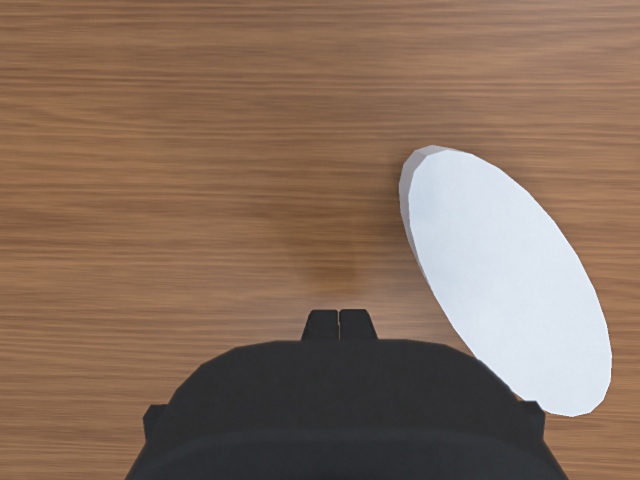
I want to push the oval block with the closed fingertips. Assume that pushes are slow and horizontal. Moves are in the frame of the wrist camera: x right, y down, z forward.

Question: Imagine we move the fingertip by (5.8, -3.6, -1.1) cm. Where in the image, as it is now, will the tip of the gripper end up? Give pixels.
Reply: (514, 224)

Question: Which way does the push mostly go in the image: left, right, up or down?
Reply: right

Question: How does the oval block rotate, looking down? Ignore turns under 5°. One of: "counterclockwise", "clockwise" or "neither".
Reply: clockwise
